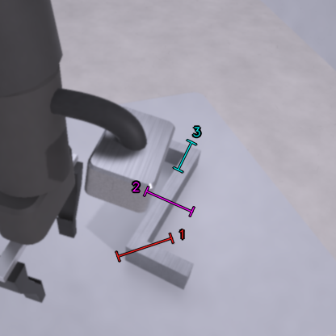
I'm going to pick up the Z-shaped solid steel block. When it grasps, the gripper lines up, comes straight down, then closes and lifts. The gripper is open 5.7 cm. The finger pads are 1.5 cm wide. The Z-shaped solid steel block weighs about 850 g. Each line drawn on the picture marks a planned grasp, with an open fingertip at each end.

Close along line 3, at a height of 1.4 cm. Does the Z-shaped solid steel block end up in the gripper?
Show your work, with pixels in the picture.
Open fingertips: (178, 169) and (191, 142)
Way in: a finger hits the Z-shaped solid steel block at (184, 165).
Answer: No.
